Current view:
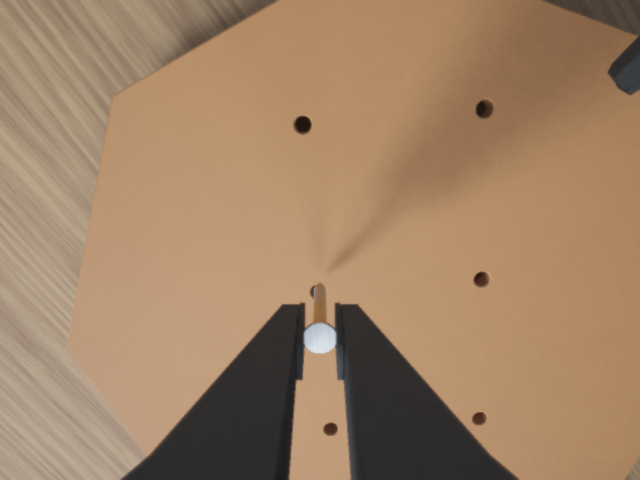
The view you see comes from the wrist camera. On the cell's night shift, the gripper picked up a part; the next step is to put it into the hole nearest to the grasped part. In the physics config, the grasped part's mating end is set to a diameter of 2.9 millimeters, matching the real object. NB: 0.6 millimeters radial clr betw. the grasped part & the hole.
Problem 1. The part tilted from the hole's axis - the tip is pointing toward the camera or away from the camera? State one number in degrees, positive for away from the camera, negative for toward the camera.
0
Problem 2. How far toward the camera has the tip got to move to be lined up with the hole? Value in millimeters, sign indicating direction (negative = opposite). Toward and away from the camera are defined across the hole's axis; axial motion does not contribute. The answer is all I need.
-3.4
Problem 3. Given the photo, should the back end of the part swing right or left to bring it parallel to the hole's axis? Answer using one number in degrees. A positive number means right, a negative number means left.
0
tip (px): (319, 282)
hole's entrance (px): (318, 292)
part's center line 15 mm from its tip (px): (319, 307)
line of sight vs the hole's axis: 23°
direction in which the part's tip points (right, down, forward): [0.00, -0.28, 0.96]
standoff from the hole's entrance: 2.1 mm
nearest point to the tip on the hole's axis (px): (318, 295)
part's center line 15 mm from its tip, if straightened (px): (319, 307)
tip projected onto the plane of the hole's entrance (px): (319, 279)
